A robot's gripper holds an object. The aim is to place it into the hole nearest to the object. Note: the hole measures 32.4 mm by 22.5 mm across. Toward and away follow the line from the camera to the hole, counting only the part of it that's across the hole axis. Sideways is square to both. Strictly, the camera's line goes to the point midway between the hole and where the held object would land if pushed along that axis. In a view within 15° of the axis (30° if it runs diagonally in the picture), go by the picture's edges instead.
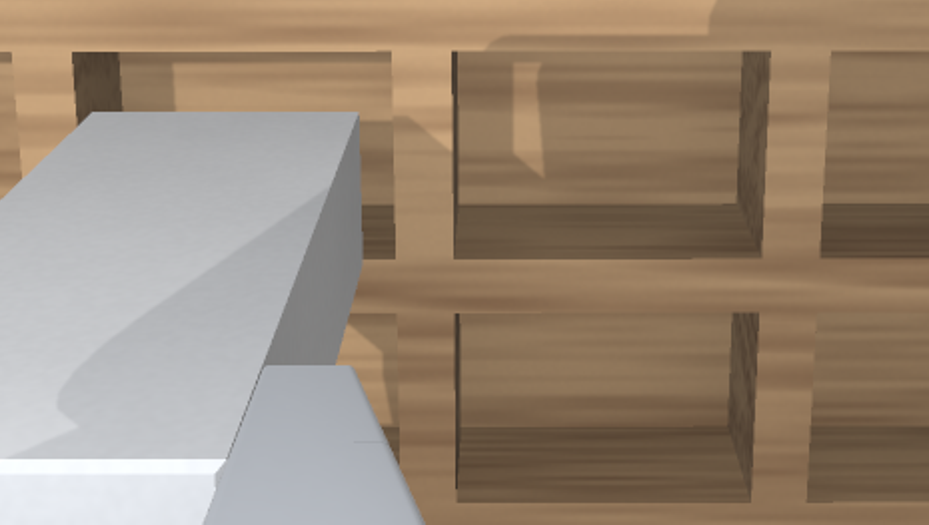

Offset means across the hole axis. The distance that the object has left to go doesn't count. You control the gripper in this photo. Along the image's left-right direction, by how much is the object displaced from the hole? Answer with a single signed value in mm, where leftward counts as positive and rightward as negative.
-1.0 mm

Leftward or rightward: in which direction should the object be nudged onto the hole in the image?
Leftward

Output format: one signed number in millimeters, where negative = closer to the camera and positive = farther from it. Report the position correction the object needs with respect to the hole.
0.8
